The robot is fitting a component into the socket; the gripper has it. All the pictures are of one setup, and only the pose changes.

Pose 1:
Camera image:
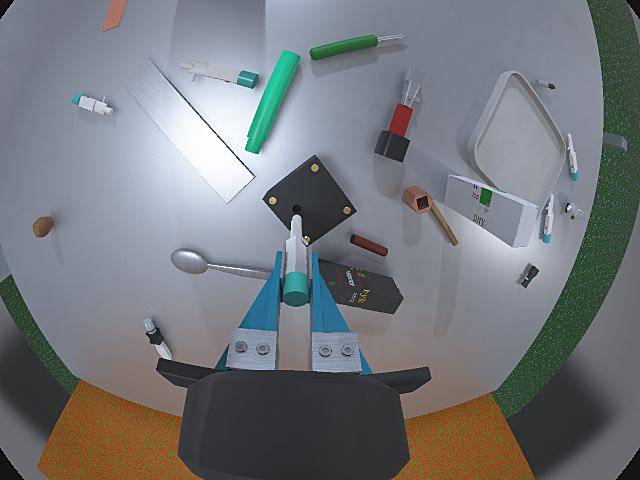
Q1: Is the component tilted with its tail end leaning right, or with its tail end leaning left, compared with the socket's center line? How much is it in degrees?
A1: 2° right
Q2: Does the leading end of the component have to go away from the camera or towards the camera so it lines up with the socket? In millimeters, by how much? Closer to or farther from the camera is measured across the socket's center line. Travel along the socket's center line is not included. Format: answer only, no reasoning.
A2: 2.7 mm towards
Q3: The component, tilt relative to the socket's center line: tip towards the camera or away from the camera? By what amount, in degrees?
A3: 14° towards
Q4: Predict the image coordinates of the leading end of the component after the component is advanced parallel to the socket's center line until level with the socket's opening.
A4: (297, 213)

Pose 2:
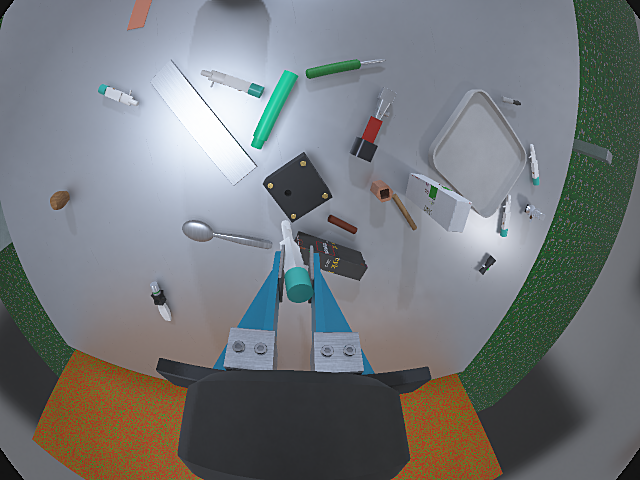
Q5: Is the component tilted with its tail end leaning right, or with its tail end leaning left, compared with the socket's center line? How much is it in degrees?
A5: 8° right
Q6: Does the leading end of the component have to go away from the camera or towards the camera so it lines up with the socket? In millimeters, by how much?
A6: 0.2 mm away
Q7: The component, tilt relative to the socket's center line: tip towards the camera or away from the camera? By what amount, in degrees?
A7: 3° towards
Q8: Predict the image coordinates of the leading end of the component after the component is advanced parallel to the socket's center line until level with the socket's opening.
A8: (288, 192)

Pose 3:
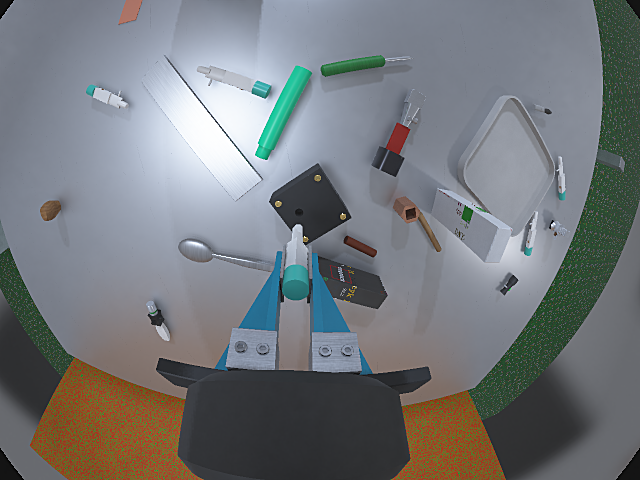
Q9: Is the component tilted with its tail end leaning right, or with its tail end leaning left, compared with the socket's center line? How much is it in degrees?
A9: 0°
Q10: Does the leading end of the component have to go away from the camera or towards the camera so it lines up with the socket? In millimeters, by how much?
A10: 0.3 mm away
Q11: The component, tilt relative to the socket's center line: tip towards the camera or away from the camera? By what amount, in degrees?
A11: 0°
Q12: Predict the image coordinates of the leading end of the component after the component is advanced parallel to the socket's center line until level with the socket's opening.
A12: (299, 212)

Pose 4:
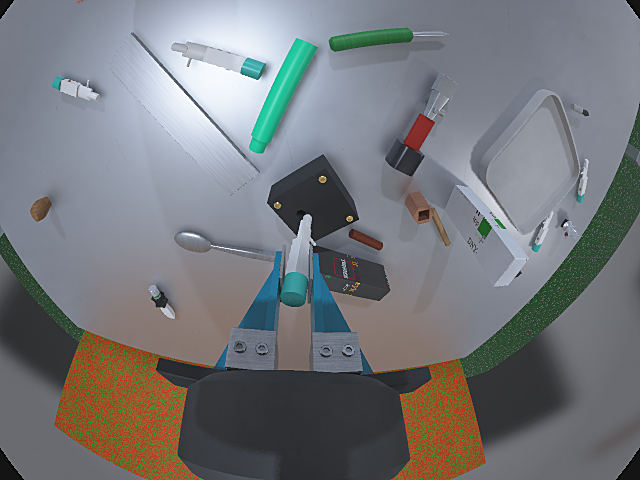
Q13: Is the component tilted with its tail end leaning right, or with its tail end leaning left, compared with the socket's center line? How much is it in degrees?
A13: 6° left
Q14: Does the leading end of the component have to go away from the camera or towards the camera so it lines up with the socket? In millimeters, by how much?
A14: 5.2 mm away
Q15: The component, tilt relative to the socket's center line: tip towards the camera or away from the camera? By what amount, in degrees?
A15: 2° away
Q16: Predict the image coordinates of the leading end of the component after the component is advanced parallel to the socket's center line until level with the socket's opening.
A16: (307, 208)

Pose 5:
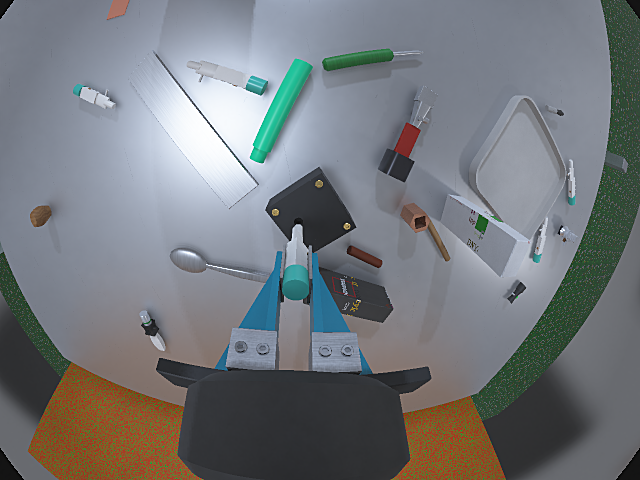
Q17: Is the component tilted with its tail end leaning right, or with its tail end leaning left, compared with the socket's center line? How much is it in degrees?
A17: 0°
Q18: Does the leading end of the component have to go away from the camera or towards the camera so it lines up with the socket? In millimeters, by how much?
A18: 0.0 mm
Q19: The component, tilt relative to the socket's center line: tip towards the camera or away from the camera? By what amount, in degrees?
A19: 0°
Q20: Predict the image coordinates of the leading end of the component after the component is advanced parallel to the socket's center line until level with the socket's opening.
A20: (298, 222)

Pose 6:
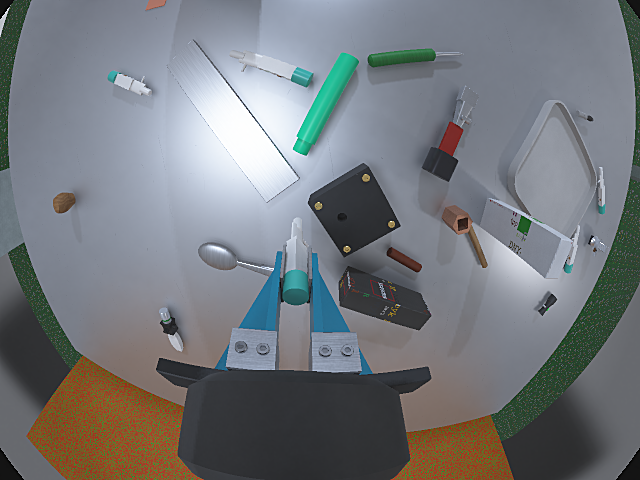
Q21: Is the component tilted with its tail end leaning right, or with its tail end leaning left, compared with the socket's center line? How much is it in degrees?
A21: 7° right
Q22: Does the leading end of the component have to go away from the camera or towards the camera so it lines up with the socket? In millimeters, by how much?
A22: 4.0 mm towards
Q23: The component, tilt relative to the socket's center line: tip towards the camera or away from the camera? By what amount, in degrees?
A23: 11° towards
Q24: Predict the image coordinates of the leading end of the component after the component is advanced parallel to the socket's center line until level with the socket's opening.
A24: (298, 217)

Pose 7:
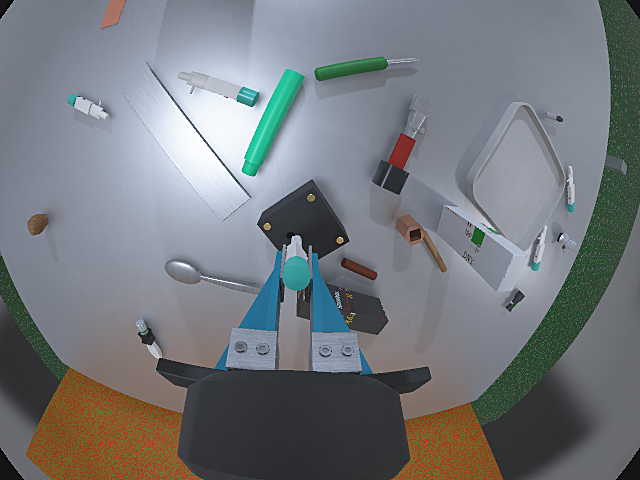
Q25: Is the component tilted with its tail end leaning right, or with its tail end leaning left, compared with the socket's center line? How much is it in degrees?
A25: 0°
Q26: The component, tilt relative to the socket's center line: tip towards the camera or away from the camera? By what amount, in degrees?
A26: 11° away
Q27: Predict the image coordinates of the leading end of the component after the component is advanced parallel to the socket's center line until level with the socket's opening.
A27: (297, 236)

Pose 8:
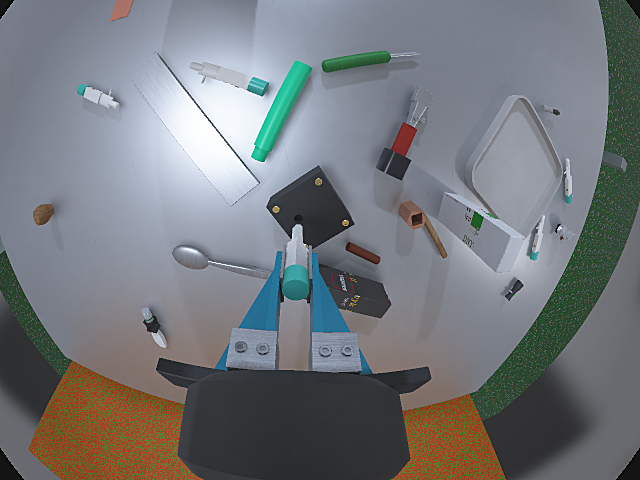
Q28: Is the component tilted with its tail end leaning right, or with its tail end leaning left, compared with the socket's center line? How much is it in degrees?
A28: 0°
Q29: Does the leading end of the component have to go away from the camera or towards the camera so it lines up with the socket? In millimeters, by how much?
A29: 0.0 mm
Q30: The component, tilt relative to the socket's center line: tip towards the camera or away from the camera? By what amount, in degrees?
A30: 0°
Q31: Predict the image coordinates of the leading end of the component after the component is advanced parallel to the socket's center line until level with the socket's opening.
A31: (298, 218)
